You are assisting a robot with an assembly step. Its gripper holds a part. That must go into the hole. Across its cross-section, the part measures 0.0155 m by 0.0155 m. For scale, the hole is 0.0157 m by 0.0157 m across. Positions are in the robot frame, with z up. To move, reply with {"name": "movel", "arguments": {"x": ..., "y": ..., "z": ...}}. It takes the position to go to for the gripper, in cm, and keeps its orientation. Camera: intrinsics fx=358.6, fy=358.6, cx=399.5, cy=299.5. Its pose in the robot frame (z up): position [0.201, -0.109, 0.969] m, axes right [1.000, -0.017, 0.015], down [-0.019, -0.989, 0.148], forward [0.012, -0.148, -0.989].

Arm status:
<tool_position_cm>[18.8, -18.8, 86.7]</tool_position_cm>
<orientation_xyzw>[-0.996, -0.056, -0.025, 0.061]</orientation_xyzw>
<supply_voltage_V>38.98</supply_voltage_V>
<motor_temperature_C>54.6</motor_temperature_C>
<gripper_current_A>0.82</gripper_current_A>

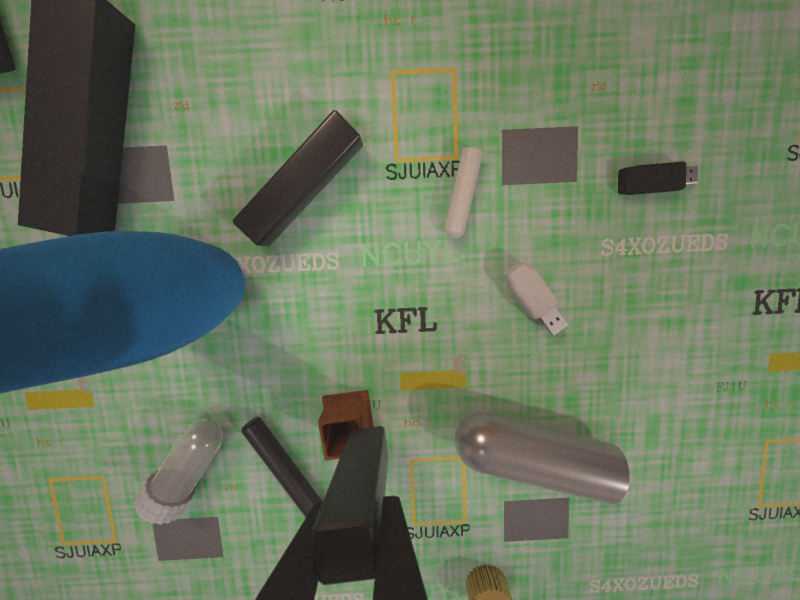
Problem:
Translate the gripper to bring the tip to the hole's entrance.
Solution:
{"name": "movel", "arguments": {"x": 17.6, "y": -18.7, "z": 86.3}}
